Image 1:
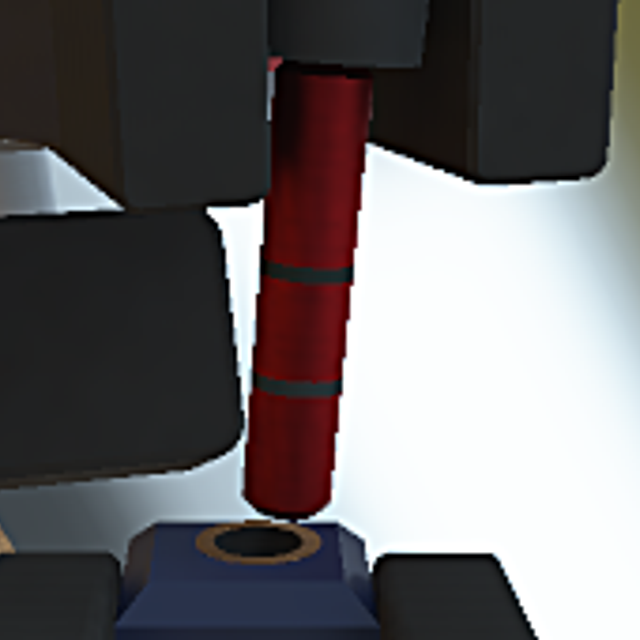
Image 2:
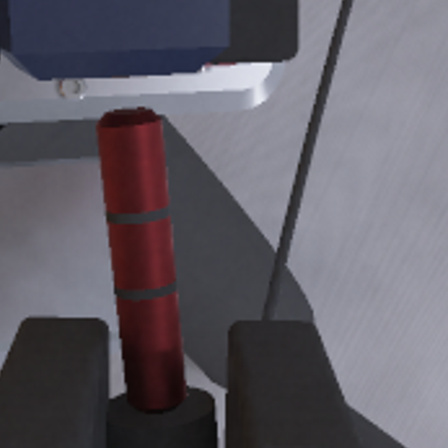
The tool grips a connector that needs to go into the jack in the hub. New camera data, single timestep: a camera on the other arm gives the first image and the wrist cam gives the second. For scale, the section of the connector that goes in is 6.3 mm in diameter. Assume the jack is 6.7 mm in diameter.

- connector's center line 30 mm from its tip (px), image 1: (325, 56)
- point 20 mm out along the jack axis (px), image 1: (259, 267)
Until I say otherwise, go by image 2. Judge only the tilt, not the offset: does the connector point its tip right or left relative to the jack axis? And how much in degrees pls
left, 4°
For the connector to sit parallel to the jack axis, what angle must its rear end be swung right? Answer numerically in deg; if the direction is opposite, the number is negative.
-4
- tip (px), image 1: (285, 510)
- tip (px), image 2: (127, 111)
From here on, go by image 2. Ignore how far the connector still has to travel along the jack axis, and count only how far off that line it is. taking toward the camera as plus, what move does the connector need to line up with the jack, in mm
+4.3 mm
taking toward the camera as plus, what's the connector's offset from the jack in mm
-4.3 mm
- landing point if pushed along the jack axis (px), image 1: (284, 561)
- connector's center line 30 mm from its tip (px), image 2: (157, 406)
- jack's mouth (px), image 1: (258, 541)
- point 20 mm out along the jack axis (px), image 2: (123, 290)
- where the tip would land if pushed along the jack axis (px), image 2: (126, 67)
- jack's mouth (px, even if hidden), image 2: (116, 72)
